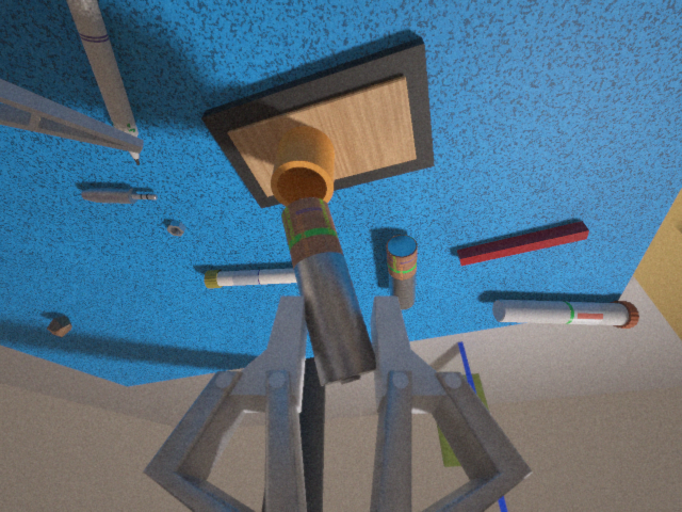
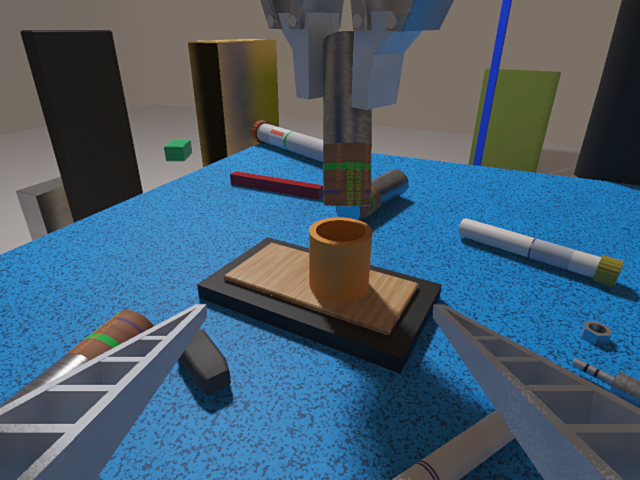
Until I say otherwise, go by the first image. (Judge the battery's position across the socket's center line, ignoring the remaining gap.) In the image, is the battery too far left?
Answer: No
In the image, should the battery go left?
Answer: Yes
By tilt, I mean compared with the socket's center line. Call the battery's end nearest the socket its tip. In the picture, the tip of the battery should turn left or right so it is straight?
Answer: right
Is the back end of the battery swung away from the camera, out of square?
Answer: Yes
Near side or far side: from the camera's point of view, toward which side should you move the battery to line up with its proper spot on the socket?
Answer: Near side
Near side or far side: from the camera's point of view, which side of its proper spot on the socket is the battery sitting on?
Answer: Far side
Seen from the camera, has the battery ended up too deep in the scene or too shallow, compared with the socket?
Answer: Too deep
